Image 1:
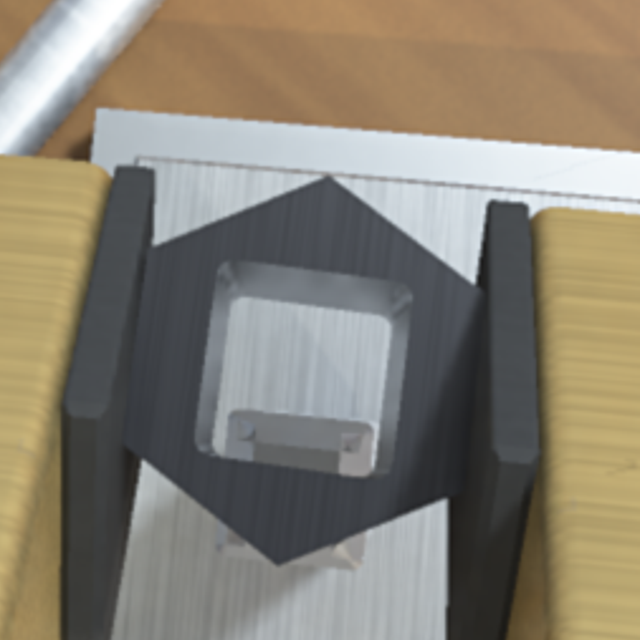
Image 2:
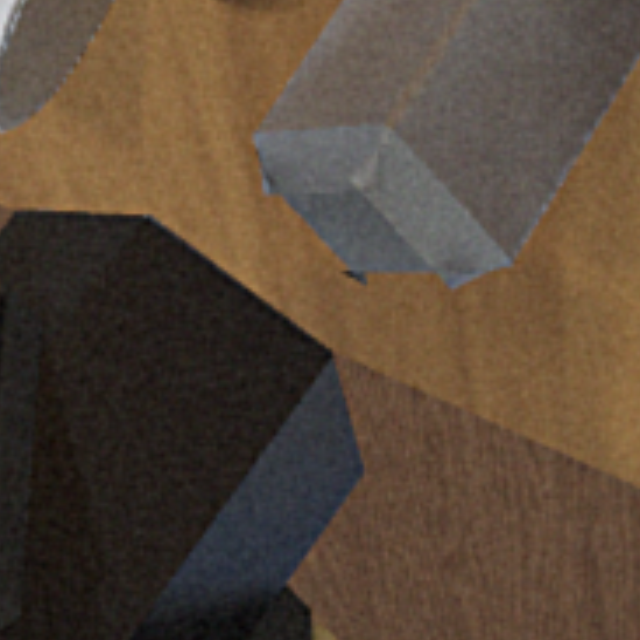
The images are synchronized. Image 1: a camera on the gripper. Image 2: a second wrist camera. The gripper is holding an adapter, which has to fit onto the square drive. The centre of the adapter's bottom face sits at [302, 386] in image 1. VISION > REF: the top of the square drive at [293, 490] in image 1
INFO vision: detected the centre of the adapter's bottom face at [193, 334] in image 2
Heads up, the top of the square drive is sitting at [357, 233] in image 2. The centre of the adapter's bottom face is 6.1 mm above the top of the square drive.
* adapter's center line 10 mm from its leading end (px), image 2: [67, 502]
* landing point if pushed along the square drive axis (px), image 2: [260, 231]

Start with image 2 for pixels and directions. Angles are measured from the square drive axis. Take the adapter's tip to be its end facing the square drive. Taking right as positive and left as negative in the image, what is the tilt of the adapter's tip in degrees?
3°

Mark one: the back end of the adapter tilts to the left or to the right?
left
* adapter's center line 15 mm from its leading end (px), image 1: [302, 376]
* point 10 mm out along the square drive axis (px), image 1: [285, 495]

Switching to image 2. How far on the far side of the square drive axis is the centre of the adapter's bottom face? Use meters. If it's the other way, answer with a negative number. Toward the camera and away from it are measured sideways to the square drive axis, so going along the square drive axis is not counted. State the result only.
0.0054

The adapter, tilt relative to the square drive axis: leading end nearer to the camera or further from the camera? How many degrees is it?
0°
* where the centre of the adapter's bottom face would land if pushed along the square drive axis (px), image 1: [306, 387]

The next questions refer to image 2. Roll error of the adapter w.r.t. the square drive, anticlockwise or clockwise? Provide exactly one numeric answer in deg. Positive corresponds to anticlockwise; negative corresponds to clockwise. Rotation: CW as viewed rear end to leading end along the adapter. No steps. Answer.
-2
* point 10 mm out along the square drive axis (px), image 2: [241, 412]
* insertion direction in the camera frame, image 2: [0.56, -0.78, 0.28]
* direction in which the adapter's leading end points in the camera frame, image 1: [0.08, 0.16, 0.98]

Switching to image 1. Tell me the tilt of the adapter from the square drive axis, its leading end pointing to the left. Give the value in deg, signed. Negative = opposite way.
3

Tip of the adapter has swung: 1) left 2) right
1

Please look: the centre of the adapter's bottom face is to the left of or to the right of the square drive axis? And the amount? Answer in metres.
0.0009 m right

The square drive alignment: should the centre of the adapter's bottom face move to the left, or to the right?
left
